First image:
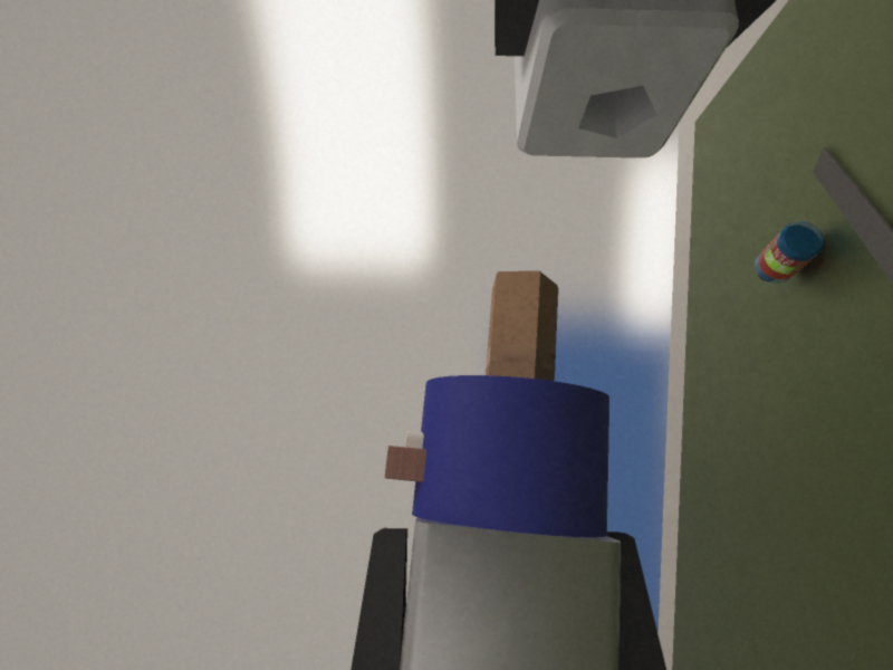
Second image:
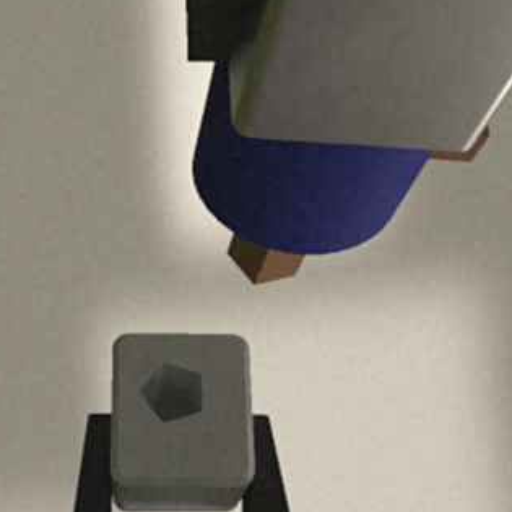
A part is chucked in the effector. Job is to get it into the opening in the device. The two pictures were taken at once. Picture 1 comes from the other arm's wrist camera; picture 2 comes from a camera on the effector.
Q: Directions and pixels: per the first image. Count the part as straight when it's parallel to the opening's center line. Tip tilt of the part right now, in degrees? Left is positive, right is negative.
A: -5°

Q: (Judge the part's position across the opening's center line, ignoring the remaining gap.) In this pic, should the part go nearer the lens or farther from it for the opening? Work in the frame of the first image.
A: Nearer

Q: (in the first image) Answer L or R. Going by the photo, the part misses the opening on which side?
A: L

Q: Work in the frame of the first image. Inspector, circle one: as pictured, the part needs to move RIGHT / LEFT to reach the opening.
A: Right
